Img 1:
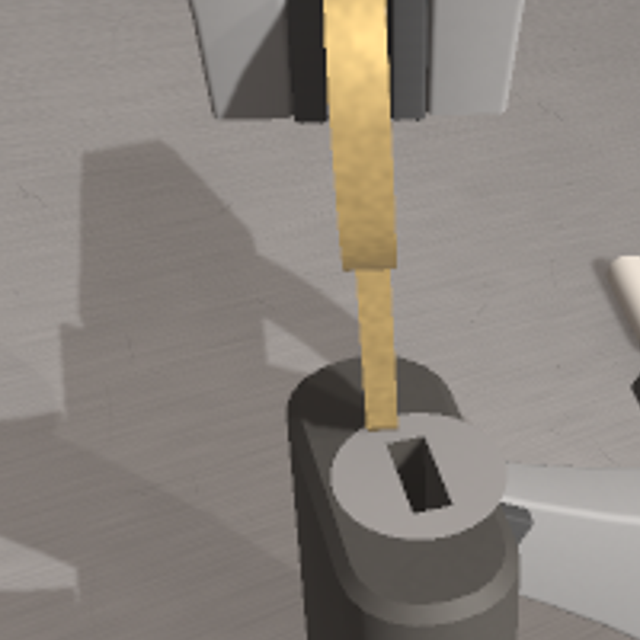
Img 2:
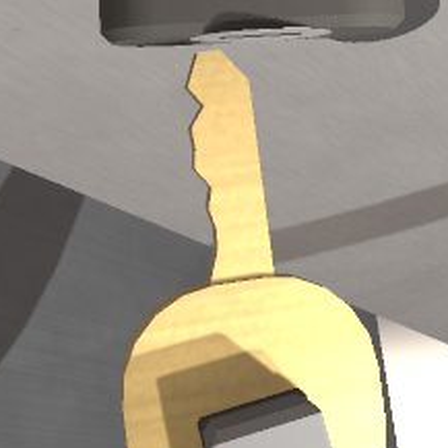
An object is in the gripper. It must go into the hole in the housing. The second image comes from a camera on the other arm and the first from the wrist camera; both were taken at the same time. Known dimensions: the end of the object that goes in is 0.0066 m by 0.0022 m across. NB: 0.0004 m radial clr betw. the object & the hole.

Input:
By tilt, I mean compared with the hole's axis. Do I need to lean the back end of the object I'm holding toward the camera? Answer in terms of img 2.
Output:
Yes.

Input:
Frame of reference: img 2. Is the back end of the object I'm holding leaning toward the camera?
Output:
No.

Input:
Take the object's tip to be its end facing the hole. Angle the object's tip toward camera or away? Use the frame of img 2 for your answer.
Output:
away

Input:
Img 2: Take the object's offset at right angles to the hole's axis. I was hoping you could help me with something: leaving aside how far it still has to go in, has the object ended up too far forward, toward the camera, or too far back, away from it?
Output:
back

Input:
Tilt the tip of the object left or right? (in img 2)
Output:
Right

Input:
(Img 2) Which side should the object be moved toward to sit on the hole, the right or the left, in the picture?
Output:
right
